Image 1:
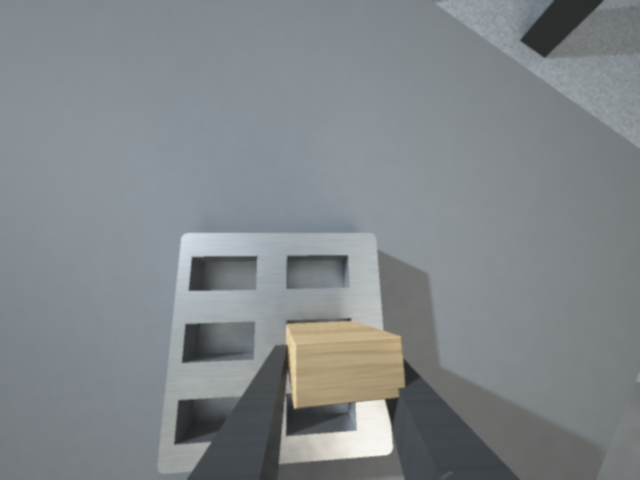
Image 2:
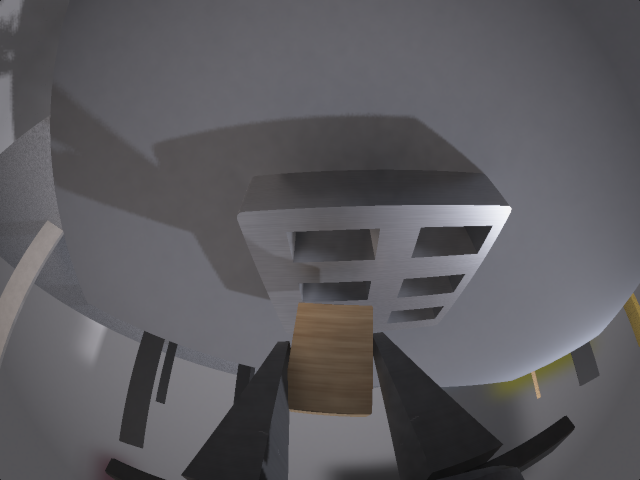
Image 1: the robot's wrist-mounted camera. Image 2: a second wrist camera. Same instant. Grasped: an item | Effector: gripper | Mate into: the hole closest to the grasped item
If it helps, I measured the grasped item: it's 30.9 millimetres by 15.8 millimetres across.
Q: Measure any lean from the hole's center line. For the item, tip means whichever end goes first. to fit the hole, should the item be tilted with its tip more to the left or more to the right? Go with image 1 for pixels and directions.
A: right

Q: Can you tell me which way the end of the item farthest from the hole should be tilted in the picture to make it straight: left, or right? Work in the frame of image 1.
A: Left
